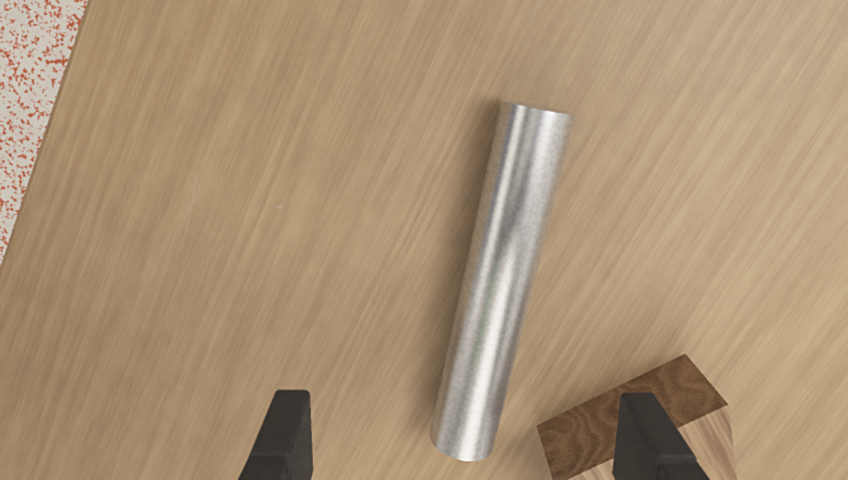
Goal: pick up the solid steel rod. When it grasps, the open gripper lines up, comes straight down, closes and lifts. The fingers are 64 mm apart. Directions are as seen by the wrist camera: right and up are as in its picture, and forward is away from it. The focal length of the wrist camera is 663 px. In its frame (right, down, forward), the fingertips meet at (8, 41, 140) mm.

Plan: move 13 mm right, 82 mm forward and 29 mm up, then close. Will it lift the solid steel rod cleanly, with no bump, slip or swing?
Yes.

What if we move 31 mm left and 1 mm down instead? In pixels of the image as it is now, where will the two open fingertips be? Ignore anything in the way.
(165, 434) and (469, 436)

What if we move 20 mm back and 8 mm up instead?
(293, 419) and (646, 421)

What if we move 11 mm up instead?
(312, 377) and (615, 380)

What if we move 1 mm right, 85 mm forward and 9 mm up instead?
(358, 331) and (546, 333)
